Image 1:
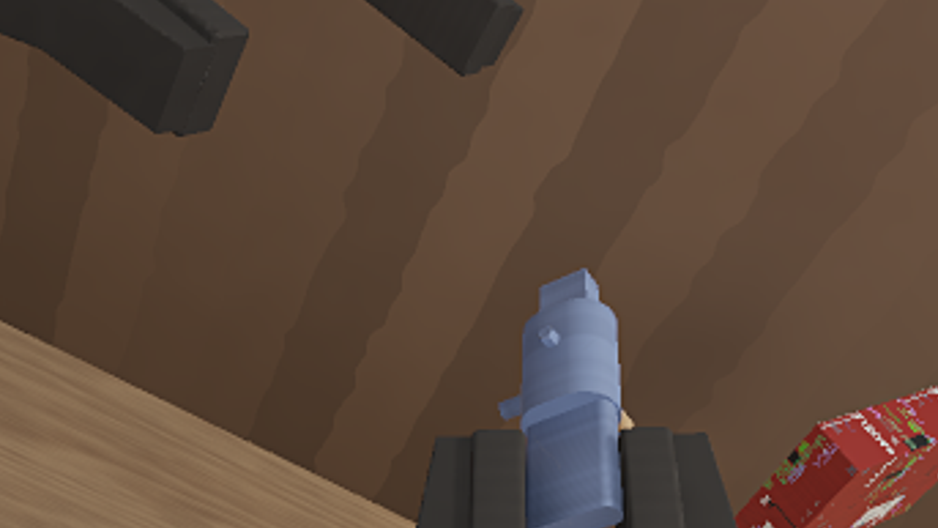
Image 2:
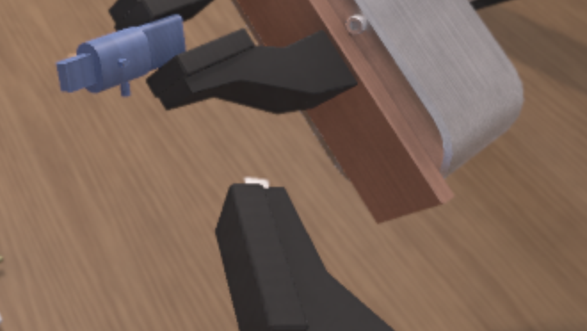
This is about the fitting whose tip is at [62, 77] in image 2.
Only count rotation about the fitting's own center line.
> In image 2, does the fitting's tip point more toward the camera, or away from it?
toward
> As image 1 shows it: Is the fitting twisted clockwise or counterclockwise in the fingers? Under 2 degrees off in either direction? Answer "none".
counterclockwise
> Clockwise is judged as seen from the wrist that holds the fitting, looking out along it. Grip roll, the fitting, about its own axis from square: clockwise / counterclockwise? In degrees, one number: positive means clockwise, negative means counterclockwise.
-30.8
